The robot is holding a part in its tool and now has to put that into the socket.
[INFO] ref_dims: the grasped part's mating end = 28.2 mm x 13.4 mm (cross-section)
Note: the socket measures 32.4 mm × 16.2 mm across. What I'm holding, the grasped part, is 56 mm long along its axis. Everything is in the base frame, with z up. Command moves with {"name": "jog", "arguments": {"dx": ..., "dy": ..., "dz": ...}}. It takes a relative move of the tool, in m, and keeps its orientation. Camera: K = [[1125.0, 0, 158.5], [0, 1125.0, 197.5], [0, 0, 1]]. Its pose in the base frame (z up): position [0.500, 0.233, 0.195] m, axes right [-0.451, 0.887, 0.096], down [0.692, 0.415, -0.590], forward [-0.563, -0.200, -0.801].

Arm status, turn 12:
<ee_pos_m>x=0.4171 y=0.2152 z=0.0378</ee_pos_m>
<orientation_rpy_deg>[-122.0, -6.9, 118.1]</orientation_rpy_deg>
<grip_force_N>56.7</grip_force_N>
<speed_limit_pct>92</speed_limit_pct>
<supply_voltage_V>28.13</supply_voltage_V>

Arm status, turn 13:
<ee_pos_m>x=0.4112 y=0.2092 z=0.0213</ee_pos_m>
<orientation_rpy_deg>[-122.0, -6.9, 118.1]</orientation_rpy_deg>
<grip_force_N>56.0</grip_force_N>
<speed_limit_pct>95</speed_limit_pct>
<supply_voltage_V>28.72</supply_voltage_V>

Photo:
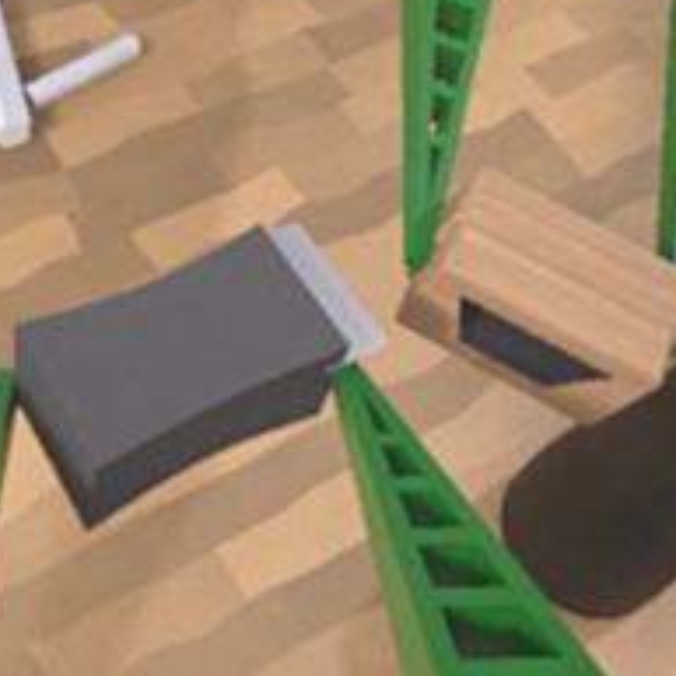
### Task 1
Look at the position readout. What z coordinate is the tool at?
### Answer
0.0213 m
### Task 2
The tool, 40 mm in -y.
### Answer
{"name": "jog", "arguments": {"dx": 0.0000, "dy": -0.0400, "dz": 0.0000}}
